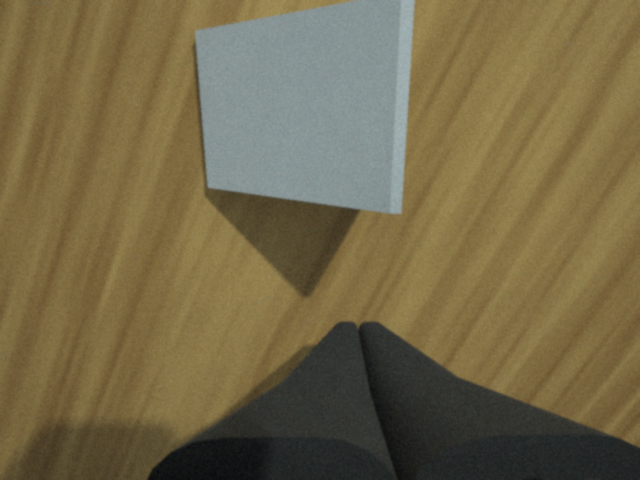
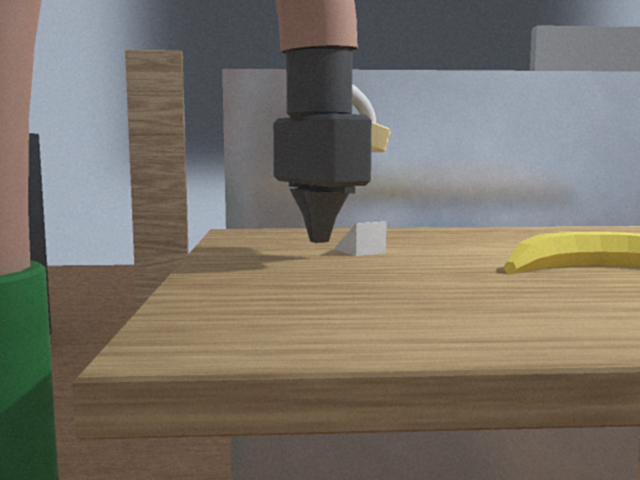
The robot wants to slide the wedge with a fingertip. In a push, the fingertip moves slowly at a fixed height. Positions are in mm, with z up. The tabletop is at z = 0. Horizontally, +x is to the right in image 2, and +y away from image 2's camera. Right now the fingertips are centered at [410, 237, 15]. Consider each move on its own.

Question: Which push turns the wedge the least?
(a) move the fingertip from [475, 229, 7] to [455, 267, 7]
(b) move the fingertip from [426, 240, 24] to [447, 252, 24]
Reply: (a)

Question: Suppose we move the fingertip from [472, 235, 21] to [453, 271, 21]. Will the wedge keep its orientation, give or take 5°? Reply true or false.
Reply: true

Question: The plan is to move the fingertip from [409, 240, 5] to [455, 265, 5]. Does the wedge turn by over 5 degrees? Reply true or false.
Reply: true

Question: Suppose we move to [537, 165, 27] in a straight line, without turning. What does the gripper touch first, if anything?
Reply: Nothing

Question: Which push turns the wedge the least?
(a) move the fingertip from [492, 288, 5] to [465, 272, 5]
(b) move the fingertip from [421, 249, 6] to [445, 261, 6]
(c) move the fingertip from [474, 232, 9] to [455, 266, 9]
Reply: (c)

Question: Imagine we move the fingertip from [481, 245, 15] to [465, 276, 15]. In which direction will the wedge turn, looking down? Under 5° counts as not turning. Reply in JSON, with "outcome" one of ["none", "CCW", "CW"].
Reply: {"outcome": "CCW"}

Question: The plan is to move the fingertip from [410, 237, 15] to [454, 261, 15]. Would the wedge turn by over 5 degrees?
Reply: Yes.

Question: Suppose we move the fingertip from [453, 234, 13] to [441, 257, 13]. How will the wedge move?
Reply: It slides, and turns clockwise by about 40° (seen from above).

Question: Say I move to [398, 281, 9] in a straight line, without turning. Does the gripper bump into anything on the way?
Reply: No.

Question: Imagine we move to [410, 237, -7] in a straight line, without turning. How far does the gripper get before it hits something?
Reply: About 16 mm

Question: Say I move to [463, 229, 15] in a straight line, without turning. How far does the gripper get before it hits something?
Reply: All the way
